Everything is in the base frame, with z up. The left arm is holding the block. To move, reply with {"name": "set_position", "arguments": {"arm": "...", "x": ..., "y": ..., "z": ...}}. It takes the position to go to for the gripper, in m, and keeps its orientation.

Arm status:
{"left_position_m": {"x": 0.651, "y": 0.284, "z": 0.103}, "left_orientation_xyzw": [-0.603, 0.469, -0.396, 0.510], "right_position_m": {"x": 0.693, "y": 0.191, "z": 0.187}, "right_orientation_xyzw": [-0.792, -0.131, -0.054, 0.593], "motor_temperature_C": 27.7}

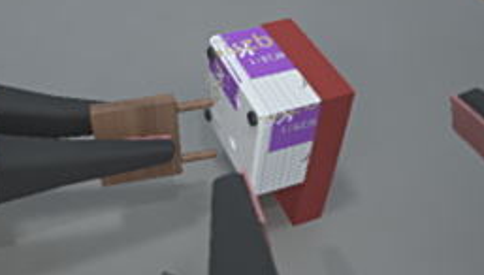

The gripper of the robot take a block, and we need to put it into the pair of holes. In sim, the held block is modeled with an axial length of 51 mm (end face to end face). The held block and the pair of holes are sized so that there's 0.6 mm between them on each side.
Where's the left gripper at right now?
{"x": 0.651, "y": 0.284, "z": 0.103}

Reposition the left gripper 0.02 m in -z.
{"name": "set_position", "arguments": {"arm": "left", "x": 0.651, "y": 0.284, "z": 0.083}}
